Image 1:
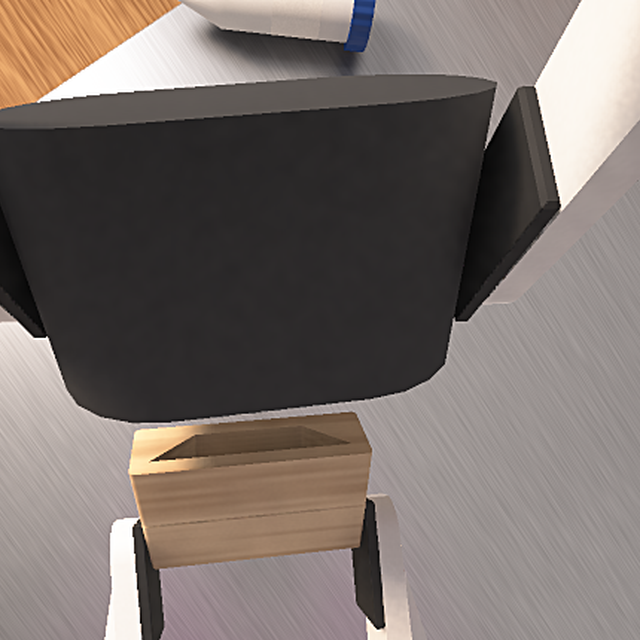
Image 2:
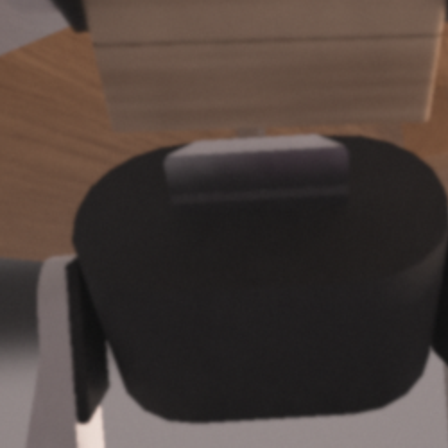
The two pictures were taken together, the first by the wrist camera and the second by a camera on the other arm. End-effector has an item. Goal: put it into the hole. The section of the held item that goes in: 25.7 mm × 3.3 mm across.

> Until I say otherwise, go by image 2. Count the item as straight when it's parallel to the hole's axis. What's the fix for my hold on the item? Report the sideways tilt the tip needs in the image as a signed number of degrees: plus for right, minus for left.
2°
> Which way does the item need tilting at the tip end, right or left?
Right
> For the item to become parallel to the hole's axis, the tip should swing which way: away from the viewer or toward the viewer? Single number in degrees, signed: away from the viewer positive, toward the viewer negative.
-1
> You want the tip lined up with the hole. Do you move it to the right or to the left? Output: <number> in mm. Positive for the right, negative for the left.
2.3
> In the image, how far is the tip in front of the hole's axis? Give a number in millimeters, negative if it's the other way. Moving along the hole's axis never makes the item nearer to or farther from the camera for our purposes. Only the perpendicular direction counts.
0.2
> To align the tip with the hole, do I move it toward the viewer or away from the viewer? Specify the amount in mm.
away, 0.2 mm
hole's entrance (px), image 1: (250, 441)
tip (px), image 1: (262, 407)
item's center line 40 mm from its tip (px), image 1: (240, 120)
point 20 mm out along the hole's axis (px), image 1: (243, 334)
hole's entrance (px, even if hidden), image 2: (270, 100)
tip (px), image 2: (255, 144)
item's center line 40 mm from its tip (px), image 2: (273, 325)
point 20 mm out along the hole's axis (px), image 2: (274, 210)
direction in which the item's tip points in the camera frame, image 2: [-0.04, -0.80, -0.60]
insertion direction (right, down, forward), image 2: [-0.01, -0.79, -0.62]
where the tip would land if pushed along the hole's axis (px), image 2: (253, 102)
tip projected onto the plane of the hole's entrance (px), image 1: (263, 440)
